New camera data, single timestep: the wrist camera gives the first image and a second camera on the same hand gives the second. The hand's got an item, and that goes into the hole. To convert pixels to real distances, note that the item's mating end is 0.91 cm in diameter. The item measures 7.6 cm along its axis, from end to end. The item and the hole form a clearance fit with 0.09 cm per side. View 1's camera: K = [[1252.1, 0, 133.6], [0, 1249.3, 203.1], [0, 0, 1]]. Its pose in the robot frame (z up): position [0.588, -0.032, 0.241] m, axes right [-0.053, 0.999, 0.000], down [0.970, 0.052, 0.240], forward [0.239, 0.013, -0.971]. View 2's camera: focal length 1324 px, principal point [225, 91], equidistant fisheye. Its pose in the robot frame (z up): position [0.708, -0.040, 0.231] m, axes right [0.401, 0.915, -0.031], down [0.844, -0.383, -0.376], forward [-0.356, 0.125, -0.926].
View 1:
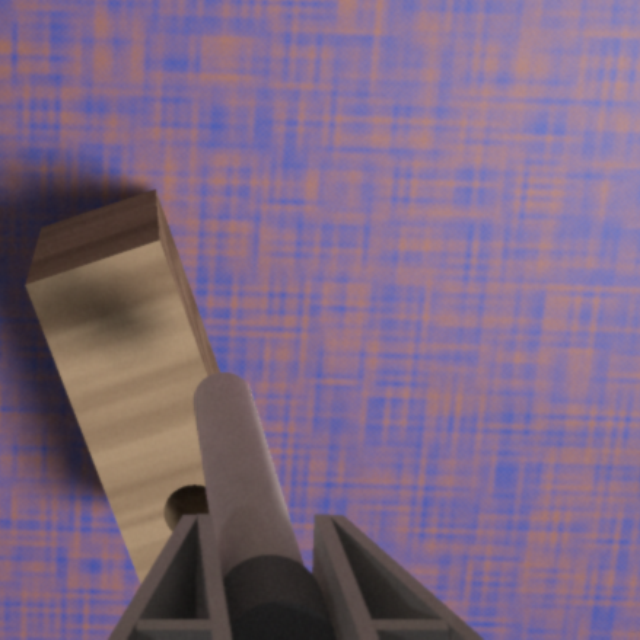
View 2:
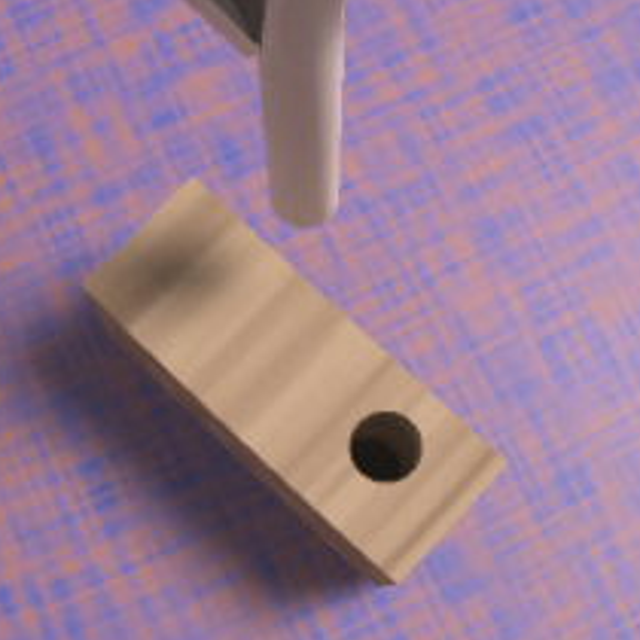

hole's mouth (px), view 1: [194, 512]
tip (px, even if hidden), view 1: [222, 398]
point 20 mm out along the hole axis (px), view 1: [199, 571]
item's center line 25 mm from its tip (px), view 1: [235, 458]
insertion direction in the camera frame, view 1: [0.00, -0.24, 0.97]
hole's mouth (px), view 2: [385, 447]
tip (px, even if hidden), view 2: [304, 199]
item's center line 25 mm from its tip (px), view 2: [301, 119]
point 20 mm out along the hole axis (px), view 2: [399, 429]
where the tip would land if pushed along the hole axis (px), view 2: [300, 250]
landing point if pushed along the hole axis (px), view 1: [212, 341]

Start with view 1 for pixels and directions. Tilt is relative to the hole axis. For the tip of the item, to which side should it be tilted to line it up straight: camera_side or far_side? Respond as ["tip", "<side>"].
["tip", "camera_side"]

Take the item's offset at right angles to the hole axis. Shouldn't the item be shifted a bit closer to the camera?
No

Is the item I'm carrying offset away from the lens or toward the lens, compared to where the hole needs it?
It's offset toward the lens.

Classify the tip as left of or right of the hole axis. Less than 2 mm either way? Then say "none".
right

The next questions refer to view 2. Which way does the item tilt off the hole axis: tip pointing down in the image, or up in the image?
down

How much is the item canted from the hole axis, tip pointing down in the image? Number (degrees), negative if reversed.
4
